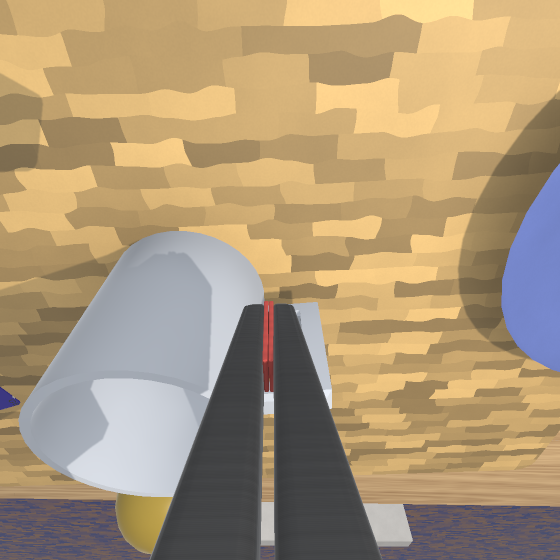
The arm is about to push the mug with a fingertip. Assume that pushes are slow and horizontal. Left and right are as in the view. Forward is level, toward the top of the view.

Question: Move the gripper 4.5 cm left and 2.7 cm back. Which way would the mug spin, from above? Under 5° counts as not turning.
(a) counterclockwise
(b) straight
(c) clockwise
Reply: a

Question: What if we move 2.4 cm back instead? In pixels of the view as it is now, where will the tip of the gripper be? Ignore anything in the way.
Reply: [270, 373]

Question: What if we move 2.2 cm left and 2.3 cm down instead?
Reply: [203, 271]
